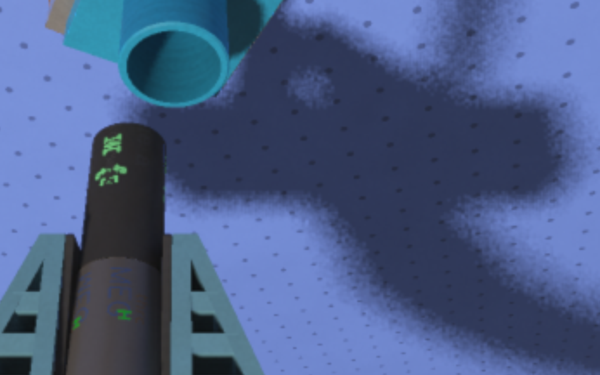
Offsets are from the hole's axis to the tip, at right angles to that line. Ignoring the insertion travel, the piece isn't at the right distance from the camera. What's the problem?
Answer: It's too far from the camera.
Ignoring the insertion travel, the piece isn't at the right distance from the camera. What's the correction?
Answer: Bring it closer to the camera.
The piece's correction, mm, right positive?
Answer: 7 mm
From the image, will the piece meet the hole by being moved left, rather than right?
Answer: No
